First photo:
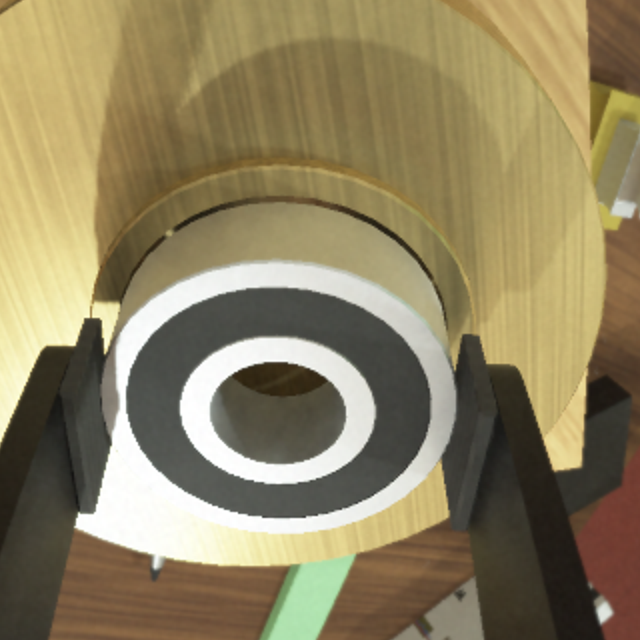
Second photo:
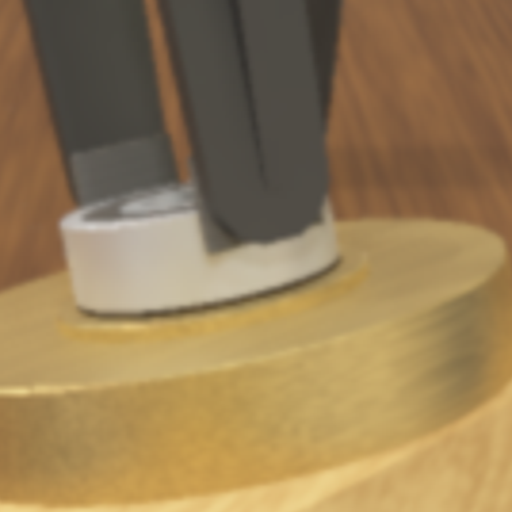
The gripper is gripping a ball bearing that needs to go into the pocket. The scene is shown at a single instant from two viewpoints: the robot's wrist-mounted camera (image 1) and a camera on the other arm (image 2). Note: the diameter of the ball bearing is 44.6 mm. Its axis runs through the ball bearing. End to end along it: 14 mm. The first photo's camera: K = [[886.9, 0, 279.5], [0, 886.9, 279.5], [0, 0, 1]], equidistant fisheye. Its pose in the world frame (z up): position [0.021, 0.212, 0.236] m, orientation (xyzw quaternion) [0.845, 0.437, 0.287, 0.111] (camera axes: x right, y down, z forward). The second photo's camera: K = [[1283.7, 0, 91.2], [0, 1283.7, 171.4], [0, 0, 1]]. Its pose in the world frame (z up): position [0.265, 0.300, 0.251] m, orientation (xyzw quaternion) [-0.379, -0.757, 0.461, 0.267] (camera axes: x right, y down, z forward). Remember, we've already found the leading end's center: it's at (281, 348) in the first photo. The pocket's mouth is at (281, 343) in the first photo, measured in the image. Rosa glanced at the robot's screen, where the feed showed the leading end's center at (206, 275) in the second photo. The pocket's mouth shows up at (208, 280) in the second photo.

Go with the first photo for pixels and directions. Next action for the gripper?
It's lined up and straight, so push it straight in.
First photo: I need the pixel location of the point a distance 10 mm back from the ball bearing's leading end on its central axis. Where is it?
(278, 396)
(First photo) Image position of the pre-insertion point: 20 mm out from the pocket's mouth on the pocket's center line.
(277, 444)
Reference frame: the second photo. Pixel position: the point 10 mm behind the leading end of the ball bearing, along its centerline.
(195, 217)
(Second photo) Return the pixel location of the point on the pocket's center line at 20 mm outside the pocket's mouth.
(185, 165)
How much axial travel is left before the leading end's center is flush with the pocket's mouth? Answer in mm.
1.0 mm
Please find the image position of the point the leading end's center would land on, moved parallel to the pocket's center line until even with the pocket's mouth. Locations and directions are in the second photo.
(207, 281)
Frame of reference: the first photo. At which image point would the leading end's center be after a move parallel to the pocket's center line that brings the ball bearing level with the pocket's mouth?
(281, 344)
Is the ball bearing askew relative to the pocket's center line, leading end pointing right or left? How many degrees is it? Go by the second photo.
0°
